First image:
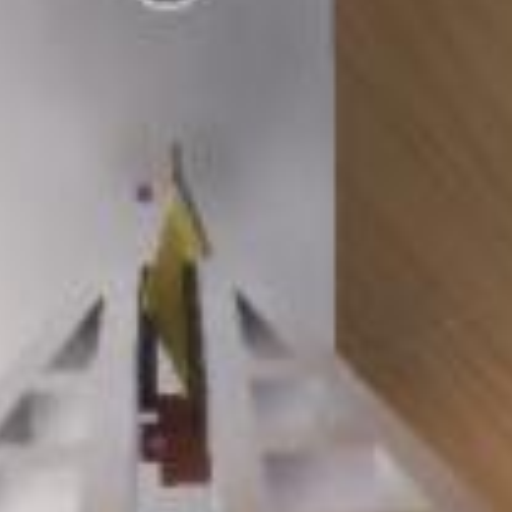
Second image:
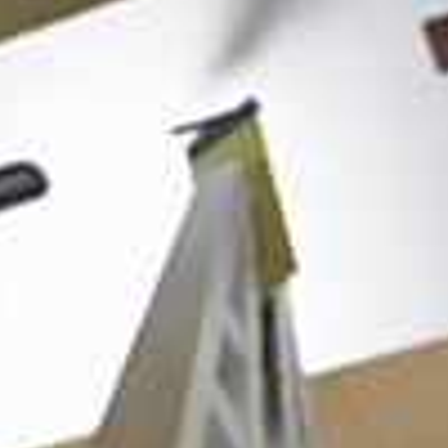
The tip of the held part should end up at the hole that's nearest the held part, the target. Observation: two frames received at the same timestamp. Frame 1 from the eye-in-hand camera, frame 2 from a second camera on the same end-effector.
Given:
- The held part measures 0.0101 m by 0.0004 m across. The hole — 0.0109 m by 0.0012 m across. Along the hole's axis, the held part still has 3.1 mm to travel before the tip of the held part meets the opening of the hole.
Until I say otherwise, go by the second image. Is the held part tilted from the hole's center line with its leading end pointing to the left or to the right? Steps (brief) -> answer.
Leading end at (218, 119)
20 mm back along its center line: (245, 241)
If it were straight, that would be at (213, 230)
The difference has a component of 32.3 px to the right
At about 10.29 px/mm, that's 32.3 / 10.29 = 3.1 mm
Its rear end leans asin(3.1 / 20) = 9° that way, so its leading end points to the left
Final answer: left

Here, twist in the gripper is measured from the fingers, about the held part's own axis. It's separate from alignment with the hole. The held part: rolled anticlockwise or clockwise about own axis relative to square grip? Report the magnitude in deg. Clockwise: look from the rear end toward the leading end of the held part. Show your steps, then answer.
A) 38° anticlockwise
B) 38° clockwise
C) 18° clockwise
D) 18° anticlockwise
Across its leading end, its midline runs from (183, 145) to (253, 93)
Square in the fingers, that would run from (175, 136) to (260, 103)
So it's rolled about 18° anticlockwise
Final answer: D

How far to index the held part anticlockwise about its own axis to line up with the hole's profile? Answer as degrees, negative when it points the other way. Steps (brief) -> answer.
Across its leading end, its midline runs from (183, 145) to (253, 93)
Matched to the hole, that would run from (176, 136) to (260, 102)
So it's rolled about 18° anticlockwise
Final answer: -18

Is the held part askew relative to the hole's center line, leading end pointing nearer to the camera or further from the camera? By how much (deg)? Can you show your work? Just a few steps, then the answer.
If it were straight, the held part would be seen about 33° from end-on
It's seen about 37° from end-on
Its rear end leans 37 - 33 = 4° further from the camera, so its leading end points nearer to the camera
Final answer: 4° nearer
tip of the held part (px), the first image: (194, 210)
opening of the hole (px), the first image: (177, 192)
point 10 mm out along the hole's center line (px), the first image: (179, 221)
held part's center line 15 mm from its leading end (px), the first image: (180, 276)
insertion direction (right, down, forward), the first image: [-0.08, -0.31, 0.95]
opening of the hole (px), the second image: (214, 119)
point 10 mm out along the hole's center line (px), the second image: (212, 170)
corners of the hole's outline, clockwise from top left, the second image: (168, 129), (258, 100), (262, 108), (172, 138)
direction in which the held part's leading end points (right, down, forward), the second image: [-0.08, -0.56, 0.82]
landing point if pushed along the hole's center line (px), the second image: (218, 104)
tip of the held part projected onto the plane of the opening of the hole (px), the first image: (193, 201)
